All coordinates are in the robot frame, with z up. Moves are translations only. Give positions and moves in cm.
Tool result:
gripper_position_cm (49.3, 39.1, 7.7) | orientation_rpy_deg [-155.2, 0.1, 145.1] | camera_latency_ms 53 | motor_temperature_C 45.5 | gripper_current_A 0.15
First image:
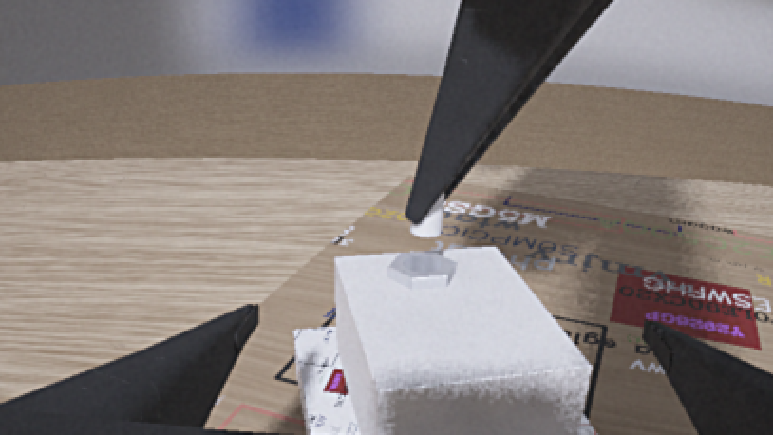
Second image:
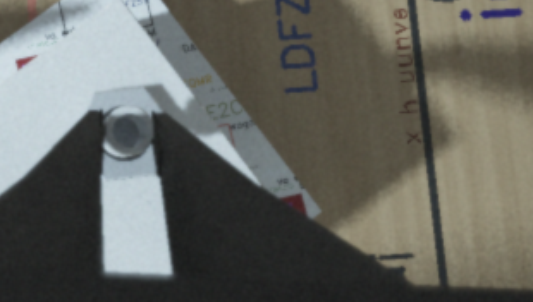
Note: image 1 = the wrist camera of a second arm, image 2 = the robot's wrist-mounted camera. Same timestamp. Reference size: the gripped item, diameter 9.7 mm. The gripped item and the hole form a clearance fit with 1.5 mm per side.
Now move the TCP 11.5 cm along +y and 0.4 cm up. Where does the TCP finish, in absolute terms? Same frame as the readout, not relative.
(49.3, 50.6, 8.1)
